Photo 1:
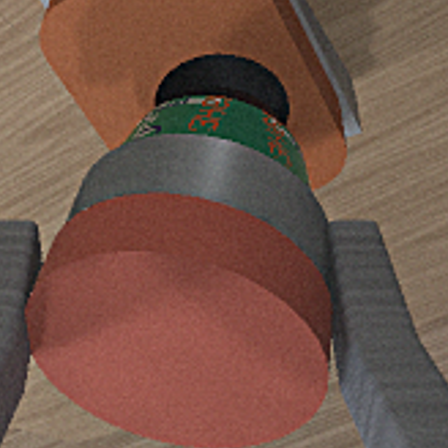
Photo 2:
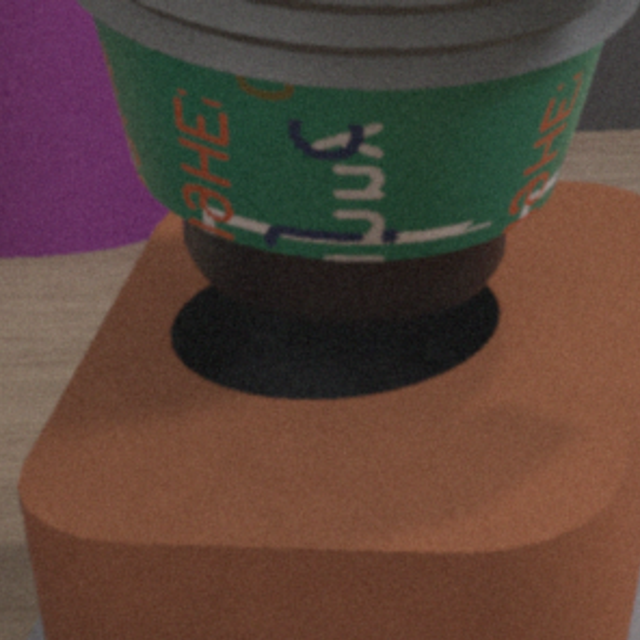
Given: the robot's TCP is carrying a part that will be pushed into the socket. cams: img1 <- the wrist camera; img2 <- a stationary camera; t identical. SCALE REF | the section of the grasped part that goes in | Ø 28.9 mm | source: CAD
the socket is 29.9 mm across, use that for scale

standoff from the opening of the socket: 5.8 mm
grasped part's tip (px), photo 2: [344, 248]

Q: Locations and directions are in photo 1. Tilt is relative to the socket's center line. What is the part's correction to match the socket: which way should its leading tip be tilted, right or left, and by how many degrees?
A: Left, 7 degrees

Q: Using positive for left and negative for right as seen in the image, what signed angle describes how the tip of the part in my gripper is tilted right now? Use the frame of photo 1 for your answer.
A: -7°

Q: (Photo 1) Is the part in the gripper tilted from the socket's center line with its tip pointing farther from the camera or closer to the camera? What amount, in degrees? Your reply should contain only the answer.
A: closer, 1 degree

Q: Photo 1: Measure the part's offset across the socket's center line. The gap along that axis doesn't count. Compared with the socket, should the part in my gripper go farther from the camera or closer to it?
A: It should go closer to the camera.

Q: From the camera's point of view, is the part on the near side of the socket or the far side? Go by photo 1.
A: The far side.

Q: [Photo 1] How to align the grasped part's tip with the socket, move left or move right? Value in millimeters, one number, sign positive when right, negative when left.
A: -0.6

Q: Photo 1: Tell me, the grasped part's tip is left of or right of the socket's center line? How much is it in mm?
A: right, 0.6 mm
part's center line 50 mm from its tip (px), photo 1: [177, 333]
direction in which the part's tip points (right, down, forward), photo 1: [0.19, -0.54, 0.82]
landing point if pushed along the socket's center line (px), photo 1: [223, 119]
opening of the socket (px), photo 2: [335, 320]
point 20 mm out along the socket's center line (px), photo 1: [218, 172]
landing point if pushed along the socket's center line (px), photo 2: [350, 306]
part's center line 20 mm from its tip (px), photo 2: [350, 40]
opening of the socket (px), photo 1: [221, 108]
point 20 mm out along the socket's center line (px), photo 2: [314, 111]
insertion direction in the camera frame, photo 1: [0.06, -0.54, 0.84]
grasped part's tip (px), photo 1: [223, 136]
